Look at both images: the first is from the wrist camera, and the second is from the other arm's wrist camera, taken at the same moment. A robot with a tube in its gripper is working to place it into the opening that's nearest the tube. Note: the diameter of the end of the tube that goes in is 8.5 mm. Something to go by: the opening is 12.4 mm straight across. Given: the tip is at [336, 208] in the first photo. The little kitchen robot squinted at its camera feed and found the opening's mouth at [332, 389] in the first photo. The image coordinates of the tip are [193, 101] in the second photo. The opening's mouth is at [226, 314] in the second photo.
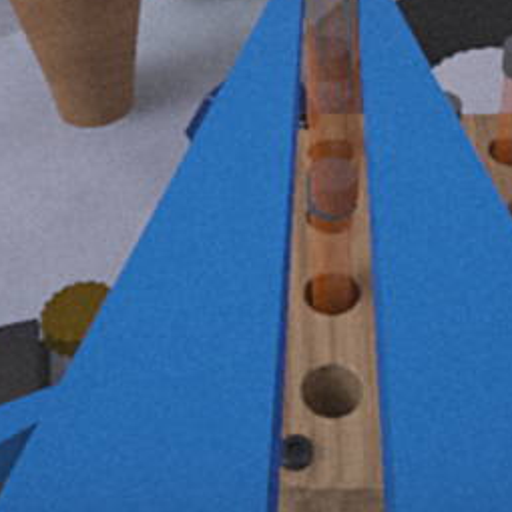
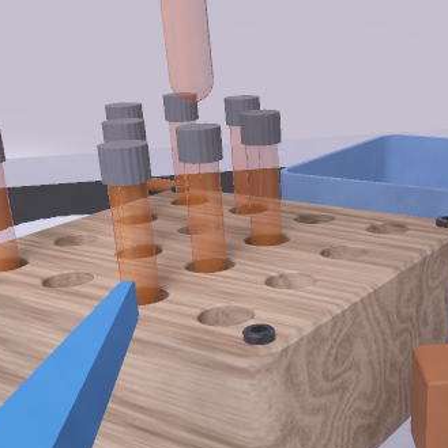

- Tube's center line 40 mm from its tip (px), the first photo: [331, 14]
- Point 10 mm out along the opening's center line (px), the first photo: [332, 355]
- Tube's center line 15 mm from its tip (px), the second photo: [185, 19]
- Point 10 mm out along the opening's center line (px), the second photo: [222, 270]
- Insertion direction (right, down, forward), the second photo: [0.03, 0.92, 0.39]
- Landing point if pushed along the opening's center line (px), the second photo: [212, 310]
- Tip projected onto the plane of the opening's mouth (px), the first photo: [335, 371]
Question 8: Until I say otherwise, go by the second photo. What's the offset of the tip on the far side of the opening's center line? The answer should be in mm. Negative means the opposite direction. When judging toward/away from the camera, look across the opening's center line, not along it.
3.2
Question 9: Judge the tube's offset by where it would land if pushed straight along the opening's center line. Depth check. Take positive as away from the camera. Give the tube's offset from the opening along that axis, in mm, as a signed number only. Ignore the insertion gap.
+3.2
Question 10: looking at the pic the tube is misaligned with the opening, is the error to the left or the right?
to the left
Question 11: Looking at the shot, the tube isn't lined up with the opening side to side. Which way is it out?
Left
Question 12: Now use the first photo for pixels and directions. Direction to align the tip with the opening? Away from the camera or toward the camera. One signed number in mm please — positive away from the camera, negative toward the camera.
-4.2
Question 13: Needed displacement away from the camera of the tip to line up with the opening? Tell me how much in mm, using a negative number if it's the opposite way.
-4.2
